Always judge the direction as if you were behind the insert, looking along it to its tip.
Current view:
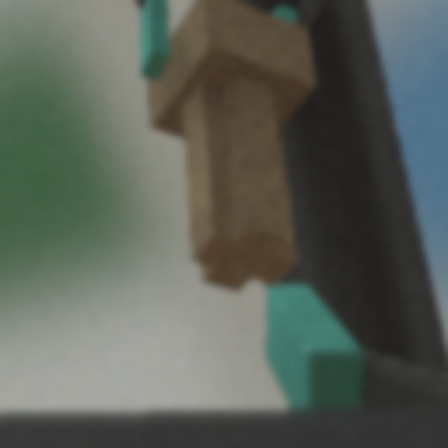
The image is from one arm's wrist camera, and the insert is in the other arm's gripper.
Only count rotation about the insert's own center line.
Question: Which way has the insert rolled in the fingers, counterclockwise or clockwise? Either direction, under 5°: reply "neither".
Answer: Counterclockwise

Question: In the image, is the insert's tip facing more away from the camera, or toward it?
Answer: Toward

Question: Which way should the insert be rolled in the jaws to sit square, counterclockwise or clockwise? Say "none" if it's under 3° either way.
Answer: Clockwise
